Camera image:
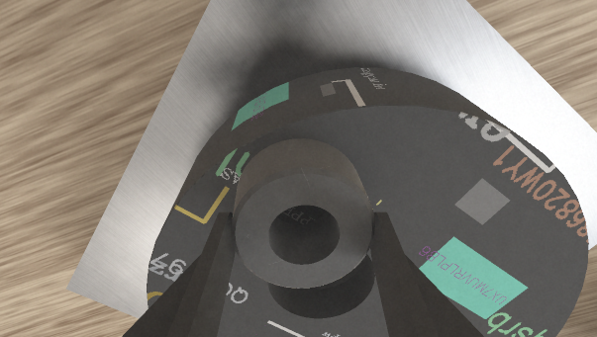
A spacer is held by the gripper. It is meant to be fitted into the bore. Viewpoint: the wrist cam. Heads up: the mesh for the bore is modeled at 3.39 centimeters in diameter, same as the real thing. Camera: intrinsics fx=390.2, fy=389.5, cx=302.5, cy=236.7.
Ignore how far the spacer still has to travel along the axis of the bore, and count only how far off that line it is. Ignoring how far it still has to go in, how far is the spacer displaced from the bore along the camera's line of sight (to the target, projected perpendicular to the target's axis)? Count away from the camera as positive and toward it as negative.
-30.2 mm

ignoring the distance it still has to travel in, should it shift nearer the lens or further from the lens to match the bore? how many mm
further from the lens, 30.2 mm

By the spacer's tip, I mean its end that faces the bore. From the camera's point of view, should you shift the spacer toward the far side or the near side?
The far side

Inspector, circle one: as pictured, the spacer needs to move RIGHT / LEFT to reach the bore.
Right

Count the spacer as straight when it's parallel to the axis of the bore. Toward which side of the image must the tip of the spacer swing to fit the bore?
Right
